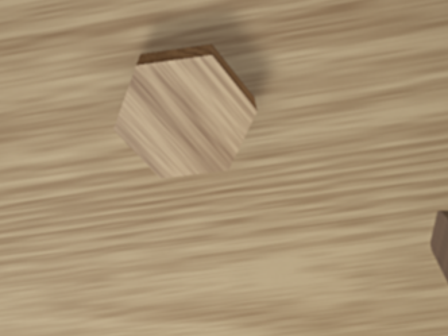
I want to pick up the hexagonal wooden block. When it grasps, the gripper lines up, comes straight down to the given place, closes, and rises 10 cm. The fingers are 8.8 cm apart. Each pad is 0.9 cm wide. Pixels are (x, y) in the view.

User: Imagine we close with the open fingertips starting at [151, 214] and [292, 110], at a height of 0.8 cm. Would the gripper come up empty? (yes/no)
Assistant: yes
